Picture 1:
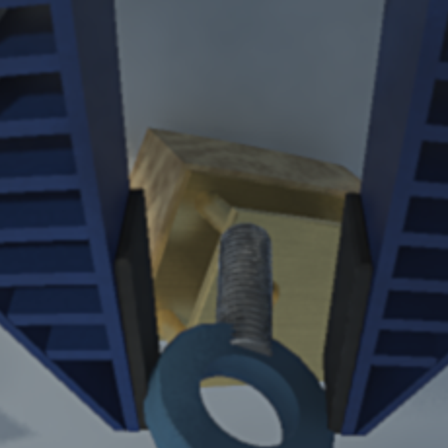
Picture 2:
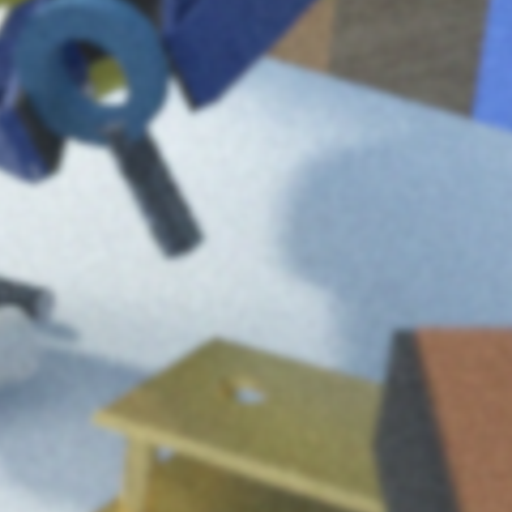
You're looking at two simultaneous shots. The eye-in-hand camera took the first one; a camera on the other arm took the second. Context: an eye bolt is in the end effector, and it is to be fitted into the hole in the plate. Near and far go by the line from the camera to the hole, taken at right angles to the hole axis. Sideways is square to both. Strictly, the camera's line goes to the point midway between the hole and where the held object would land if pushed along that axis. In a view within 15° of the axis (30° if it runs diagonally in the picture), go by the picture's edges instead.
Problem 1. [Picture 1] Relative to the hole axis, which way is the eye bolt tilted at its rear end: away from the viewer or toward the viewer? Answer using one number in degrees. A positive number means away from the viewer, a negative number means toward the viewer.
-14
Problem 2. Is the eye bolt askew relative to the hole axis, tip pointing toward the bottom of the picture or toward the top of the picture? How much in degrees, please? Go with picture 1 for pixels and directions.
29° up
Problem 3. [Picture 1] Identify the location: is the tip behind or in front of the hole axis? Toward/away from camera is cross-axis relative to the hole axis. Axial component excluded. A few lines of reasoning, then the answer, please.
Picture 1: tip at (245, 241), hole at (260, 298)
Picture 2: tip at (184, 248), hole at (241, 388)
Let g be the gap along the axis, d the offset away from picture 1's camera, and s the offset downward in picture 1
s ≈ -5.3 mm
In picture 1 it looks -7.8 mm out along the axis: 0.74 g + 0.67 d + 0.02 s = -7.8
In picture 2 it looks 20.9 mm out along the axis: 0.92 g - 0.31 d - 0.24 s = 20.9
Solving: g = 12.7 mm, d = -25.5 mm
Final answer: In front
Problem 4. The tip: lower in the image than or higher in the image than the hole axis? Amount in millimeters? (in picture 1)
5.3 mm higher
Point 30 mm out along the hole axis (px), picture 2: (266, 191)
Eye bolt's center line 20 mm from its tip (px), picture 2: (129, 140)
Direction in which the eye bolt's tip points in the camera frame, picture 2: [0.45, 0.83, 0.34]
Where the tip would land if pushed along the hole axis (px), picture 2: (176, 322)
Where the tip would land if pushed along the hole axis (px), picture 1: (205, 205)
